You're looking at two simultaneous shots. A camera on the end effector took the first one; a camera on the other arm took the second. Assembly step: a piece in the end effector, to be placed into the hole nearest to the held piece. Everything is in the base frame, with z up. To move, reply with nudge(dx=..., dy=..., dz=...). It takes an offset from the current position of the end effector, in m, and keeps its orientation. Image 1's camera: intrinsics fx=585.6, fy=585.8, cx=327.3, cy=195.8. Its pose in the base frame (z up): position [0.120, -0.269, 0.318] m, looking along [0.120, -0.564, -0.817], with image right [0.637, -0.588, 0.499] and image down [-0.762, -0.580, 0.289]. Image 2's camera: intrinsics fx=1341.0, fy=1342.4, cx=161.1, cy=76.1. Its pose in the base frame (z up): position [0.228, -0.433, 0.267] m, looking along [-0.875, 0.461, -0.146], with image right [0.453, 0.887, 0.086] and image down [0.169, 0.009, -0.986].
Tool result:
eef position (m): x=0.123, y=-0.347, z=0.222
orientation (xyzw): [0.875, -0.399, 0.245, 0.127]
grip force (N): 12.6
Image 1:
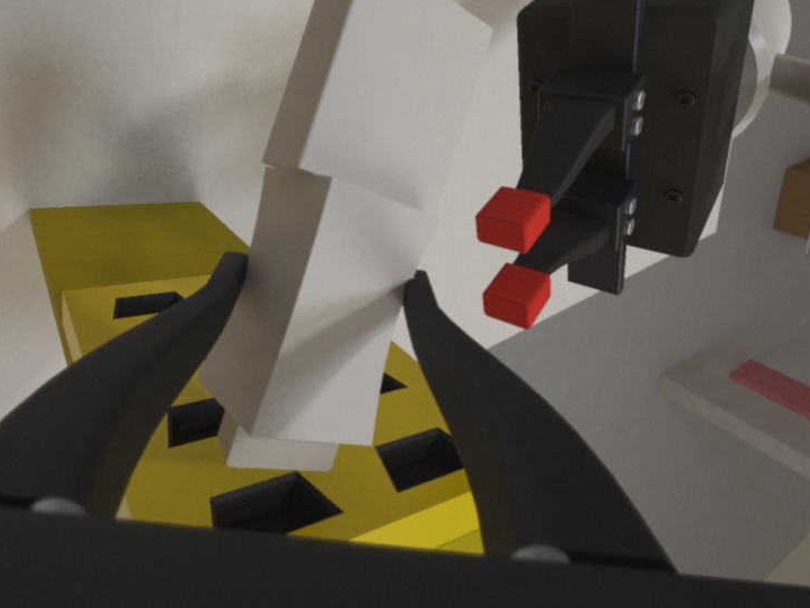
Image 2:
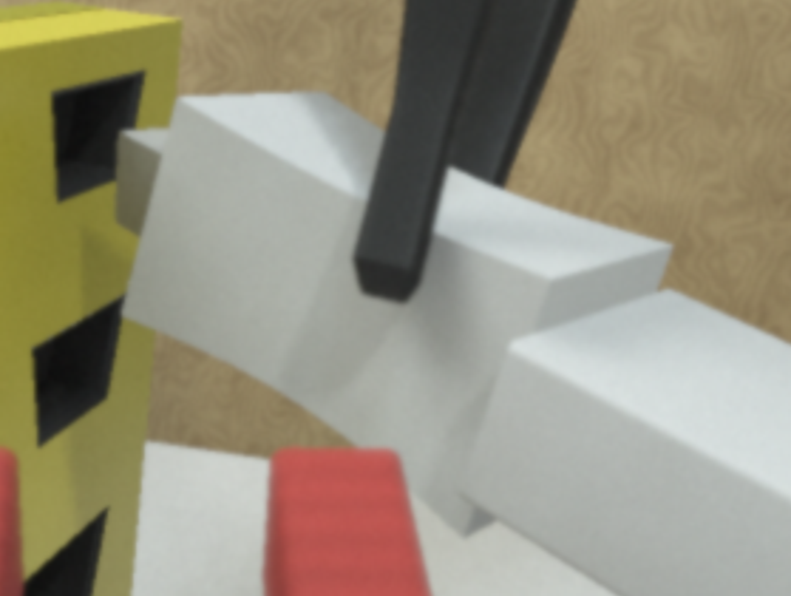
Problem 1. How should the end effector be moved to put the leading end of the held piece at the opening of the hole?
nudge(dx=-0.008, dy=-0.007, dz=0.003)
